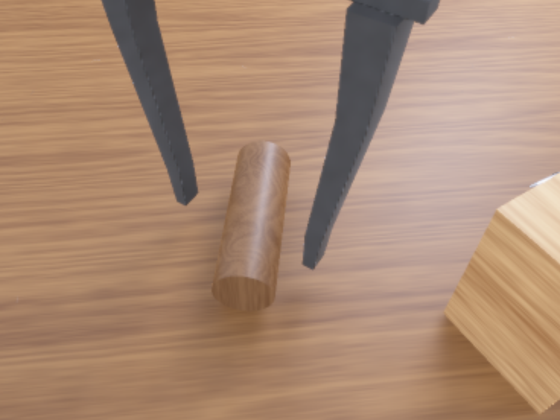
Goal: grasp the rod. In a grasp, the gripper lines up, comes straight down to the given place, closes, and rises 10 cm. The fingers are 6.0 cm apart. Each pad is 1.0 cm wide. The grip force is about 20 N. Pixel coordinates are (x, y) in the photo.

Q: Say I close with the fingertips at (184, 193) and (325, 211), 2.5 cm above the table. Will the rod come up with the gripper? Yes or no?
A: No
